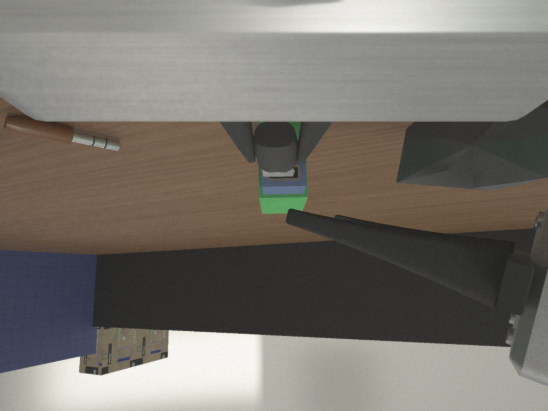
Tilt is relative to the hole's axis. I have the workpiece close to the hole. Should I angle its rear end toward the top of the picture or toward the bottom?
Bottom
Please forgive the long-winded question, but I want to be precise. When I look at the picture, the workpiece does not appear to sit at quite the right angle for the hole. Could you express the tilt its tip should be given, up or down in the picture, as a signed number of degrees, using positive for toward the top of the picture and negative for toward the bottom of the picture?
+5°
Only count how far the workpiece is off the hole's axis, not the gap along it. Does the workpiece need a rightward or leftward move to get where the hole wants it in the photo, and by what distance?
Rightward, 2.5 mm
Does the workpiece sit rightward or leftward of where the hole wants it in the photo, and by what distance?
Leftward, 2.5 mm
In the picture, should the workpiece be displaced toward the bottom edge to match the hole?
No
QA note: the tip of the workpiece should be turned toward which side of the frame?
Left
